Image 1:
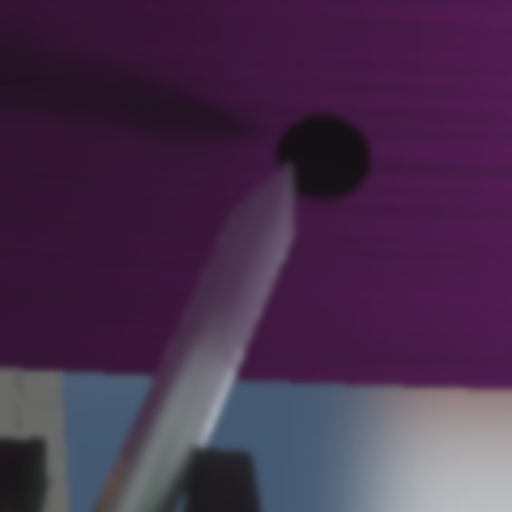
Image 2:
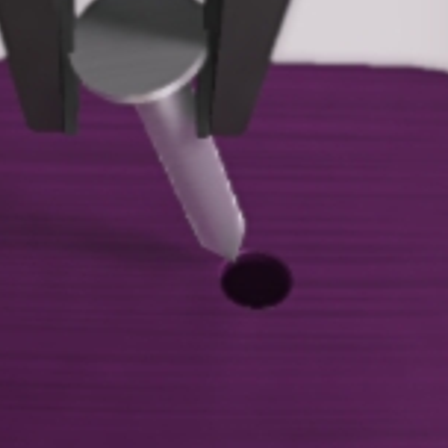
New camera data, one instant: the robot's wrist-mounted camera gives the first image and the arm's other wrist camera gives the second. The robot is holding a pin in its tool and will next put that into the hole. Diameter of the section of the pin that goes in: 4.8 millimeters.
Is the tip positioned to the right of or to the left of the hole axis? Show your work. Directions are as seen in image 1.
Tip at [288, 166], hole at [321, 158]
Gap along the axis ≈ 2.8 mm
Pushed straight in, it lands at [289, 150]
Its miss has a component of 32.7 px to the left
Scale that way ≈ 12.65 px/mm
Offset = 32.7 / 12.65 = 2.6 mm
Answer: Left
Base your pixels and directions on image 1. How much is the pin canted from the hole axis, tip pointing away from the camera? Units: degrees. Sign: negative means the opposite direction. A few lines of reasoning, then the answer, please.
Tip at [288, 166]
30 mm back along its center line: [161, 450]
If it were straight, that would be at [278, 386]
The difference has a component of 83.0 px further from the camera
At about 12.86 px/mm, that's 83.0 / 12.86 = 6.5 mm
Its rear end leans asin(6.5 / 30) = 13° that way, so its tip points nearer to the camera
Answer: -13
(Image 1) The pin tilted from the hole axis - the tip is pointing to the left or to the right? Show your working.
Tip at [288, 166]
30 mm back along its center line: [161, 450]
If it were straight, that would be at [278, 386]
The difference has a component of 119.5 px to the left
At about 15.85 px/mm, that's 119.5 / 15.85 = 7.5 mm
Its rear end leans asin(7.5 / 30) = 14° that way, so its tip points to the right
Answer: Right
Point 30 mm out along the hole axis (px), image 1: [320, 370]
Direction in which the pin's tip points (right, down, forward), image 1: [0.25, -0.61, 0.75]
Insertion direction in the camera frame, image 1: [-0.01, -0.45, 0.89]
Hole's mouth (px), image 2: [255, 278]
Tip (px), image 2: [232, 258]
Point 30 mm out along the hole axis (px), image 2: [286, 73]
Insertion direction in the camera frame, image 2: [-0.01, 0.68, 0.73]
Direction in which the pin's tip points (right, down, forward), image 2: [0.24, 0.49, 0.84]
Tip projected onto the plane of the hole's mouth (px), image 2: [230, 273]
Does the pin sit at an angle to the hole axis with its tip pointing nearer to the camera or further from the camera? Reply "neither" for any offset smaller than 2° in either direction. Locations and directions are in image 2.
Further
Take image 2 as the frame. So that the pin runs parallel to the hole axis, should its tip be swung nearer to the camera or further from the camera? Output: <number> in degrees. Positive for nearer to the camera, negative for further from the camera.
15
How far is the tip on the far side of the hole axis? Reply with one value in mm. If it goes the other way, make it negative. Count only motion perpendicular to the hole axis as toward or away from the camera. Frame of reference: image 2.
0.2
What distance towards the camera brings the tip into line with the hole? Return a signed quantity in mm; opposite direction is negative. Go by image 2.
0.2
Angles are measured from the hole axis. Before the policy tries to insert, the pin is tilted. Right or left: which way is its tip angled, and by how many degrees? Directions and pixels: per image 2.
Right, 12 degrees
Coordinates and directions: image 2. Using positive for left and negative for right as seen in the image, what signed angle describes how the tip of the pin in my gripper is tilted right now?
-12°
